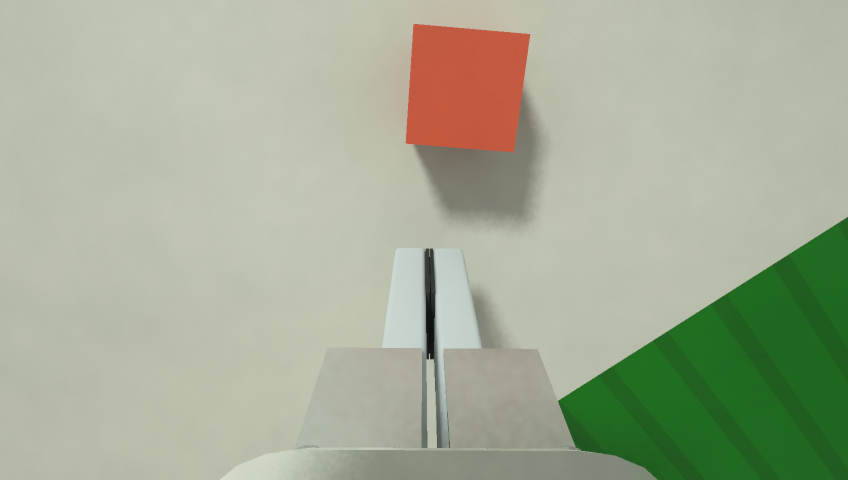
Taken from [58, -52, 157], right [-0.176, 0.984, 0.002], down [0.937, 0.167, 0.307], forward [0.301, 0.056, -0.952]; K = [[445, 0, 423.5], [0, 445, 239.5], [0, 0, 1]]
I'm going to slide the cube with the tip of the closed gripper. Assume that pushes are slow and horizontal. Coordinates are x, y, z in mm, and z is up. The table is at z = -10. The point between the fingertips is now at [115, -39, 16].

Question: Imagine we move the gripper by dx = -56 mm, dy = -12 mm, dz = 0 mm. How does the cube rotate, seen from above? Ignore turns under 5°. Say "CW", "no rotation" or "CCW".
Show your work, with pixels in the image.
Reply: The push goes from [428, 278] to [423, 102].
In the image, it goes mostly up.
The center of mass is at [461, 91].
The push's line passes left of the center of mass.
Pushing up, left of the center of mass, turns it clockwise.
Answer: CW

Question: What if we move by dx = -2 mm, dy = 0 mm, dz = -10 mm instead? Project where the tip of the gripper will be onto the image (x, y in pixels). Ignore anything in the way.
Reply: [429, 263]
